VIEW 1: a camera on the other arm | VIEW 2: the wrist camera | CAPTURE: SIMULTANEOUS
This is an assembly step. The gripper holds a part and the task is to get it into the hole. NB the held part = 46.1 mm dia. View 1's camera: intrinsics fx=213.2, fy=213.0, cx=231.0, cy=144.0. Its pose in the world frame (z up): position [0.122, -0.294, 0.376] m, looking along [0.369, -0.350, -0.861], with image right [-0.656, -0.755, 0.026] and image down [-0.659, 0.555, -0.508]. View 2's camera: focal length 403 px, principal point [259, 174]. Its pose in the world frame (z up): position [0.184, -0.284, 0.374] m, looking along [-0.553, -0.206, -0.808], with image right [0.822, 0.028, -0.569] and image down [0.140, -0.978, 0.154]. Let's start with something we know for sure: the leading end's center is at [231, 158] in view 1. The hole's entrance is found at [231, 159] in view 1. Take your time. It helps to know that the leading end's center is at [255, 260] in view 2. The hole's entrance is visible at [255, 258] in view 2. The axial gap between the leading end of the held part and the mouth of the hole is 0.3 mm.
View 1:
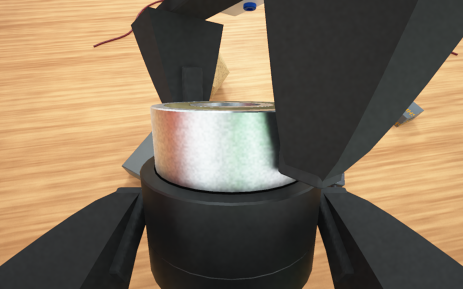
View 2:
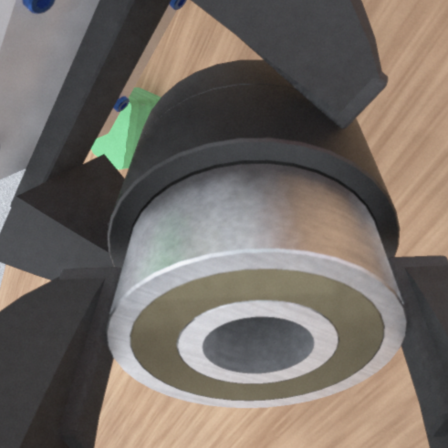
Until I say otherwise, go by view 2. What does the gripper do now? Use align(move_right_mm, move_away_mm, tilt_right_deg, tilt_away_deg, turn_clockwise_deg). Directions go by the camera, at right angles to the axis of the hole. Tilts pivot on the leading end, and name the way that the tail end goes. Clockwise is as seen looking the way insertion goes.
align(0.1, 0.0, 0, 0, 0)
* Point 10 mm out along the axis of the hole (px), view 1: [231, 129]
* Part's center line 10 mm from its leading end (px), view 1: [231, 128]
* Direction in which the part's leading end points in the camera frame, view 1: [0.00, 0.97, 0.24]
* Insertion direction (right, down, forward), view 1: [0.00, 0.97, 0.25]
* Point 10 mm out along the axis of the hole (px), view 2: [256, 304]
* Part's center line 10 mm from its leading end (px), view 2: [256, 306]
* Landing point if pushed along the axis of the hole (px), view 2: [255, 258]
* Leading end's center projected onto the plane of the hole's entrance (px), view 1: [231, 159]
